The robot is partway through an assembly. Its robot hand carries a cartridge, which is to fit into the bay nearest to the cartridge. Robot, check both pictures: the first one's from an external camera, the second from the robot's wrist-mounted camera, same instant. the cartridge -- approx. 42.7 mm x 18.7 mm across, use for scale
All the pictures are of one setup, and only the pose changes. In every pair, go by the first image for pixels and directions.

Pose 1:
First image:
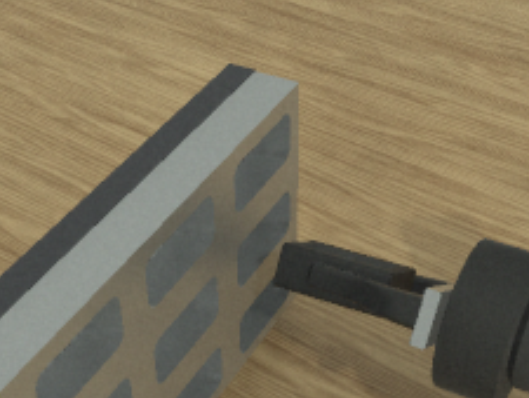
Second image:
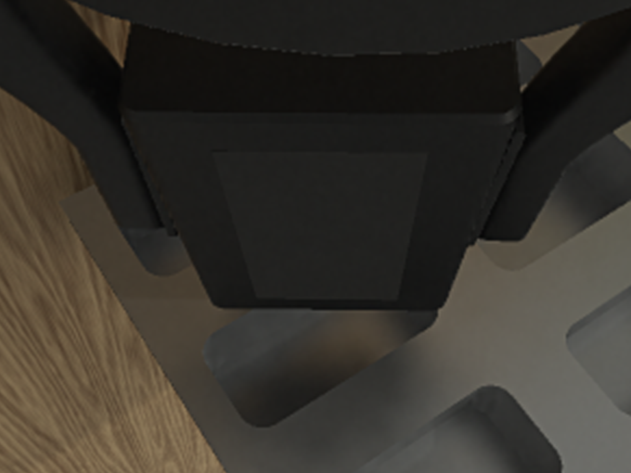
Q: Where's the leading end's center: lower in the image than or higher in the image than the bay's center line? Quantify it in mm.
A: lower, 5.6 mm
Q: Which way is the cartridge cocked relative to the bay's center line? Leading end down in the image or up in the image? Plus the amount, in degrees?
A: down, 2.0°
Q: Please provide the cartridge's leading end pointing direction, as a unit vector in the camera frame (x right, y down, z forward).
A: [-0.88, -0.27, 0.39]

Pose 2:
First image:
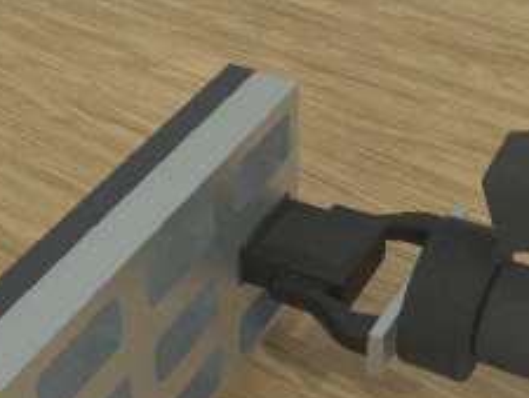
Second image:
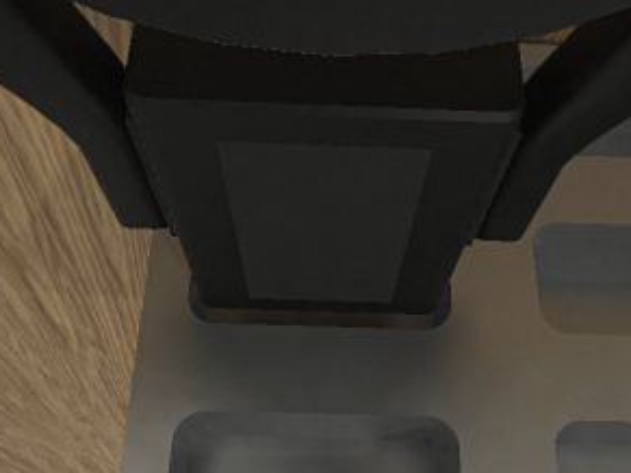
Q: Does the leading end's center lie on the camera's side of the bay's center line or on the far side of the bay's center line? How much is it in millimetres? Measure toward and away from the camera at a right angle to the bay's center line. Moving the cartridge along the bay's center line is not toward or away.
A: 0.0 mm
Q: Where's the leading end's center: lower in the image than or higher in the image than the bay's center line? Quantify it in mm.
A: 0.0 mm
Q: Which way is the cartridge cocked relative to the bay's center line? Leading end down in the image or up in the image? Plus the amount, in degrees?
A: 0.0°
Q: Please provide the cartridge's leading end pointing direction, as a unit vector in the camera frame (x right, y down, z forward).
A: [-0.85, -0.30, 0.42]

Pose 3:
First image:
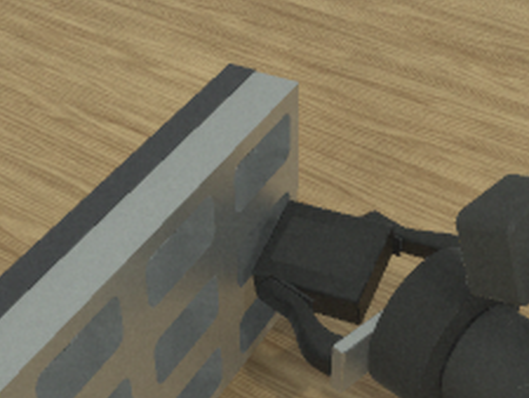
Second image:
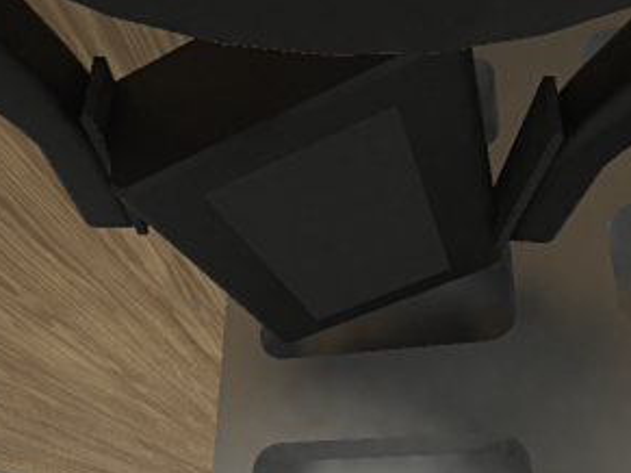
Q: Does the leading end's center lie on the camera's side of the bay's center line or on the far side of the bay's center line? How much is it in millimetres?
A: far side, 2.5 mm
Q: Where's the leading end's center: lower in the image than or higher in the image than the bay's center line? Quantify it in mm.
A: lower, 2.5 mm
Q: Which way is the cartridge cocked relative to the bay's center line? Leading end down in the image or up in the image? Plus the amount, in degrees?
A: down, 3.0°
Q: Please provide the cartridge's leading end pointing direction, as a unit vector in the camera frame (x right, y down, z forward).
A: [-0.89, -0.25, 0.38]

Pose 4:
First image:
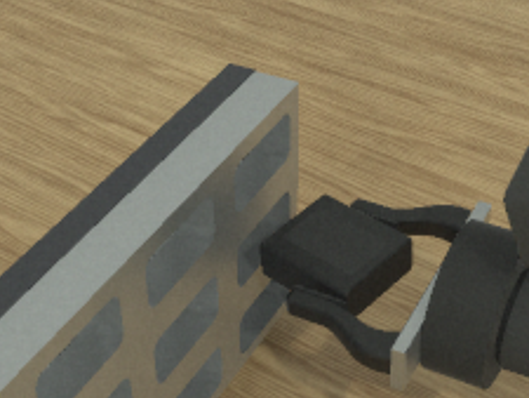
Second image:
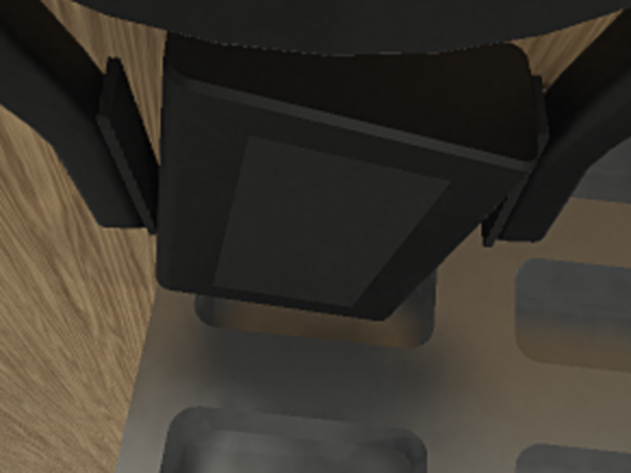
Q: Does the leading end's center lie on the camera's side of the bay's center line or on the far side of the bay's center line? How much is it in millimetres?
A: far side, 3.6 mm
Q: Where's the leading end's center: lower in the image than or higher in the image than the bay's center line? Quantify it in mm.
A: higher, 6.0 mm
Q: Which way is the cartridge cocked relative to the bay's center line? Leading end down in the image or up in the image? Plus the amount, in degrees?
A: up, 9.8°
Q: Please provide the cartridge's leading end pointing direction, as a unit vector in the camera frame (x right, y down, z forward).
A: [-0.69, -0.44, 0.58]

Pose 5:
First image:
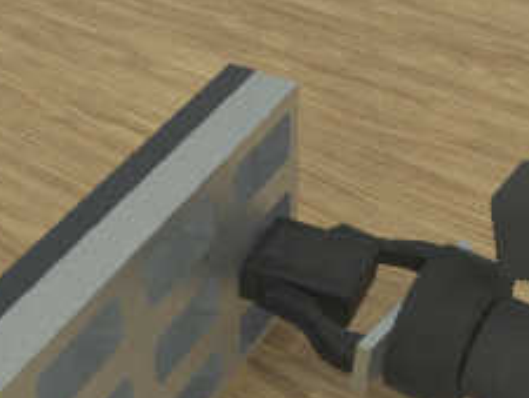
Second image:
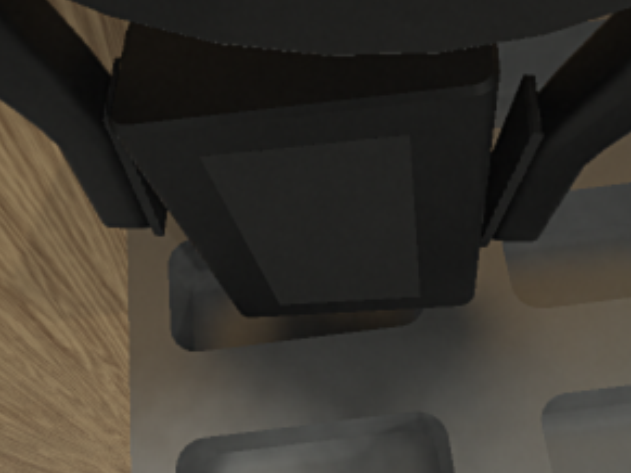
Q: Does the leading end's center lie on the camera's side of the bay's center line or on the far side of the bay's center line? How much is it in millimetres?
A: camera's side, 8.6 mm
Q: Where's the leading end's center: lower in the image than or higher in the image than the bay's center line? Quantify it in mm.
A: lower, 7.4 mm
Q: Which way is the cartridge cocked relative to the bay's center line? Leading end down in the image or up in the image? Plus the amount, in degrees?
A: down, 1.0°
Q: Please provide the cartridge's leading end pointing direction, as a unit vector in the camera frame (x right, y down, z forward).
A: [-0.91, -0.29, 0.30]
